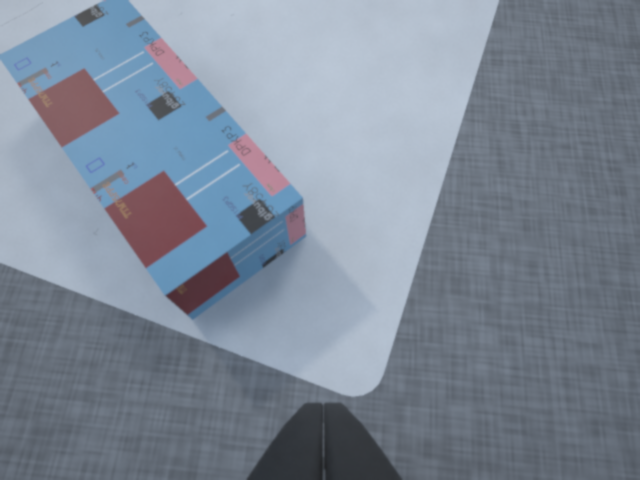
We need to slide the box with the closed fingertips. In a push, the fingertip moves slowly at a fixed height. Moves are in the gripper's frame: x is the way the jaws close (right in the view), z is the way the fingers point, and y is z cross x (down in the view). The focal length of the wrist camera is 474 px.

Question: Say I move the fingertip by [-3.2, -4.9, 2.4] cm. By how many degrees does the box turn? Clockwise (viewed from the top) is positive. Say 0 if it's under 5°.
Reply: 0

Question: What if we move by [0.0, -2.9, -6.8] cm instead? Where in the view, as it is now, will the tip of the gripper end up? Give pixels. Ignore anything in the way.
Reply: [323, 416]
